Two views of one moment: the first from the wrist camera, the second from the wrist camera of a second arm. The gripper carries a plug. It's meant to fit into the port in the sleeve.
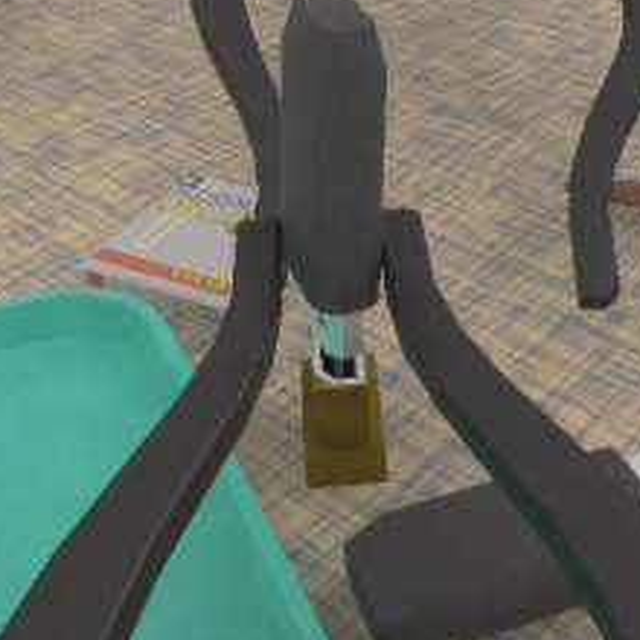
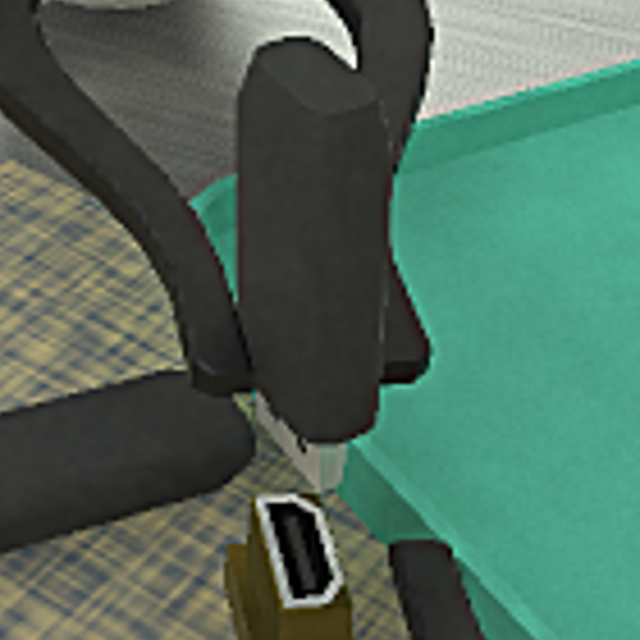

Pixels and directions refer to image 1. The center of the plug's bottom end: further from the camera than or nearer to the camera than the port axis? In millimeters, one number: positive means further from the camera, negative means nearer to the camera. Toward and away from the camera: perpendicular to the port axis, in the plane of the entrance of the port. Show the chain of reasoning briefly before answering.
Image 1: lower end at (328, 330), port at (337, 347)
Image 2: lower end at (303, 449), port at (301, 548)
Let g be the gap along the axis, d the offset away from image 1's camera, and s the offset to the right in image 1
s ≈ -1.1 mm
In image 1 it looks 2.4 mm out along the axis: 0.79 g + 0.61 d = 2.4
In image 2 it looks 11.0 mm out along the axis: 0.69 g - 0.69 d - 0.22 s = 11.0
Solving: g = 8.5 mm, d = -7.1 mm
=> -7.1
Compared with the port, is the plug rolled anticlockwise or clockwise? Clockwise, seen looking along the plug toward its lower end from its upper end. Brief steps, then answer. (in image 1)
Across its lower end, its midline runs from (313, 334) to (343, 327)
Matched to the port, that would run from (312, 331) to (344, 330)
So it's rolled about 18° anticlockwise
=> anticlockwise
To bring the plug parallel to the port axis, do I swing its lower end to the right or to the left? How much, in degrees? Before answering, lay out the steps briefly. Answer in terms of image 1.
Lower end at (328, 330)
30 mm back along its center line: (331, 144)
If it were straight, that would be at (314, 146)
The difference has a component of 16.5 px to the right
At about 7.44 px/mm, that's 16.5 / 7.44 = 2.2 mm
Its upper end leans asin(2.2 / 30) = 4° that way, so its lower end points to the left
=> 4 degrees right
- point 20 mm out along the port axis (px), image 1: (329, 234)
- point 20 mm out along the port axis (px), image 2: (318, 416)
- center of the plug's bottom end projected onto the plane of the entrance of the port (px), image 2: (297, 502)
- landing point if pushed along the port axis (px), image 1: (332, 379)
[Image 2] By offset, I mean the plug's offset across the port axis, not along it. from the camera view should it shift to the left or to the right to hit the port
to the right
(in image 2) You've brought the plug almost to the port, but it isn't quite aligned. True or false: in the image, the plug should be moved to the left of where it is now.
False
